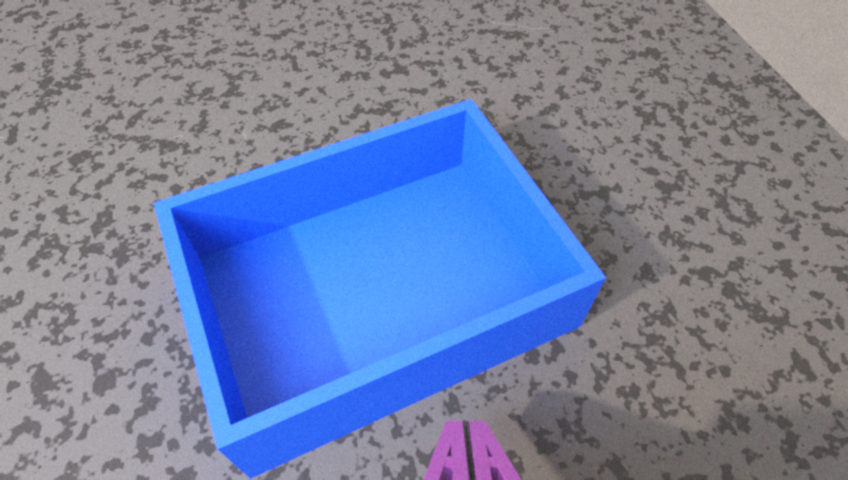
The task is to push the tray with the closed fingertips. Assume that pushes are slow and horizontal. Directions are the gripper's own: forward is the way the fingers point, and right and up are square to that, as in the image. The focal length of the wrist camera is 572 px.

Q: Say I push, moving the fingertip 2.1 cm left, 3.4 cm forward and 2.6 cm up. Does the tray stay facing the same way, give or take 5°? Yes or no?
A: Yes

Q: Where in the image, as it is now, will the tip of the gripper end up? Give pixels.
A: (385, 279)
